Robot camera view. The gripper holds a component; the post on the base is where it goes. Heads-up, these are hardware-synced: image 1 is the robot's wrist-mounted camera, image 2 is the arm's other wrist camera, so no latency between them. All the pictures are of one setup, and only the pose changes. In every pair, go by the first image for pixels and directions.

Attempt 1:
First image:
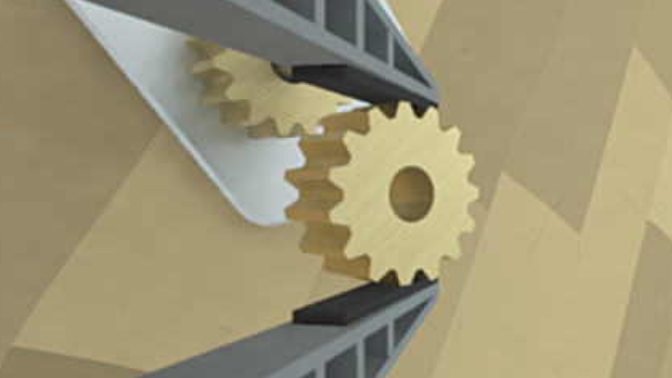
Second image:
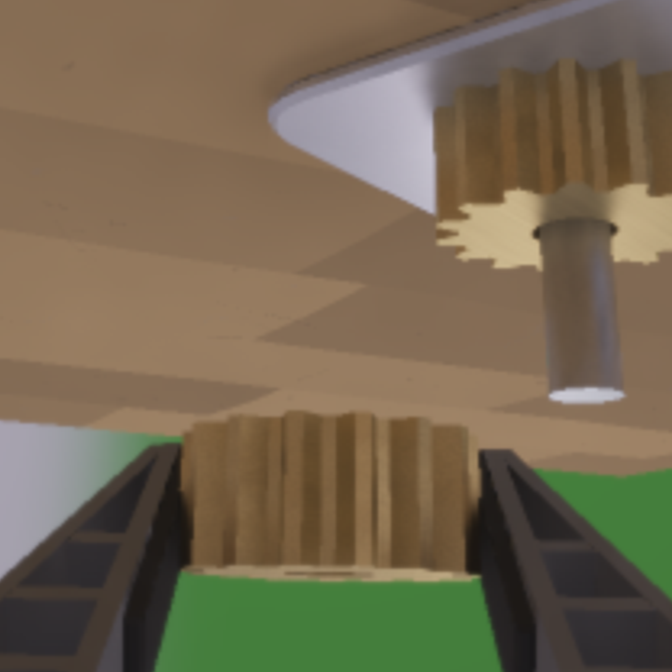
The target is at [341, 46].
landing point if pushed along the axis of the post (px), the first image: [351, 193]

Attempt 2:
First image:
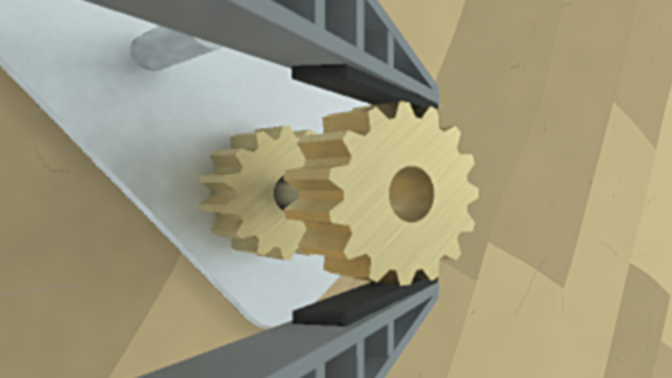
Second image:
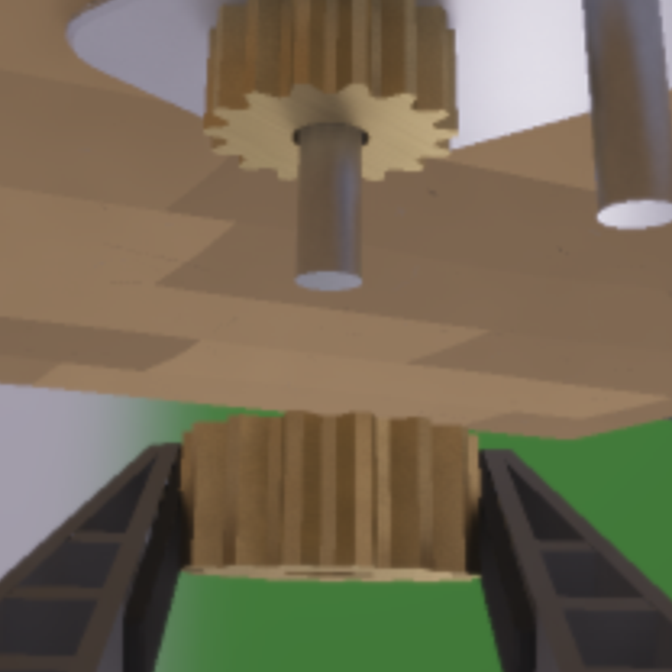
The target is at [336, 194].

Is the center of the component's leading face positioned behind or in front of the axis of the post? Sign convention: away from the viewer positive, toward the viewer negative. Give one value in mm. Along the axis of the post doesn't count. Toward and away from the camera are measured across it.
-6
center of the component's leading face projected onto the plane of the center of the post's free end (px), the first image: [311, 192]
